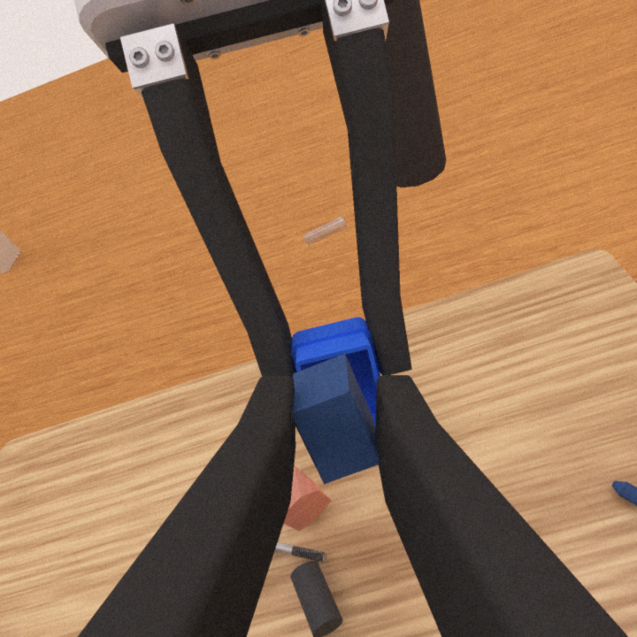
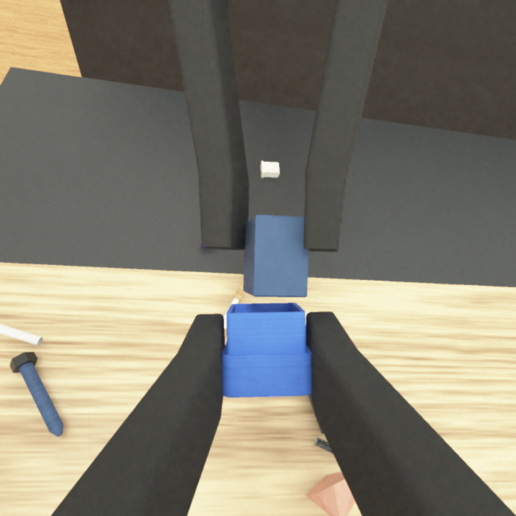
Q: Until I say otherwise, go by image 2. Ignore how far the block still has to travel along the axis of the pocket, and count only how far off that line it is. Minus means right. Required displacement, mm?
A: 2.7 mm
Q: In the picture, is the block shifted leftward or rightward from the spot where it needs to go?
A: It's shifted rightward.
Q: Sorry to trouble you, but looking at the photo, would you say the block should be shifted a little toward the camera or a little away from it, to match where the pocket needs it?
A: away
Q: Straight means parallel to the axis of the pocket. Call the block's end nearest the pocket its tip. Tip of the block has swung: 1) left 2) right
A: 1
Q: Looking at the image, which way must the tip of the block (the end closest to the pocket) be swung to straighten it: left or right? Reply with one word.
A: right
